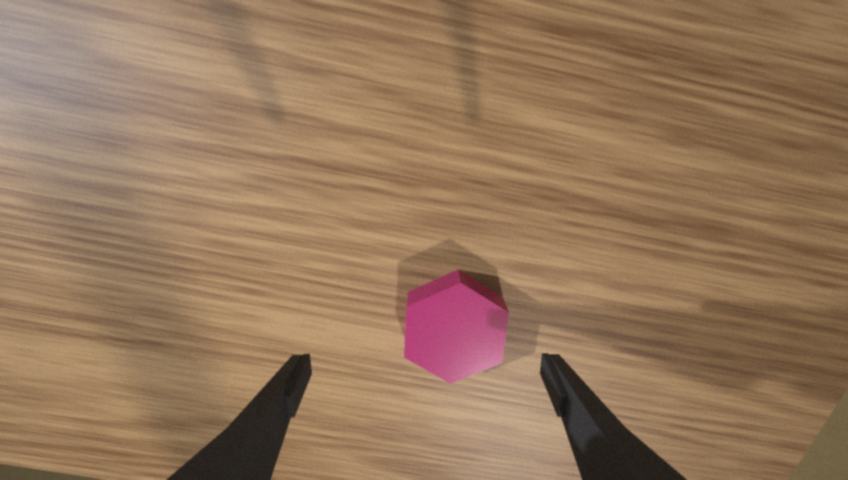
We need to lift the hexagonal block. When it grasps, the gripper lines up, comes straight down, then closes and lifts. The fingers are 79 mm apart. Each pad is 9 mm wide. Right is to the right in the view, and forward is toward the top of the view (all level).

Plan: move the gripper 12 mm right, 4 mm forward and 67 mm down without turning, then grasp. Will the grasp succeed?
No

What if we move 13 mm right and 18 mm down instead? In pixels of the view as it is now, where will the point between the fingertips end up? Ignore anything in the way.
(458, 334)
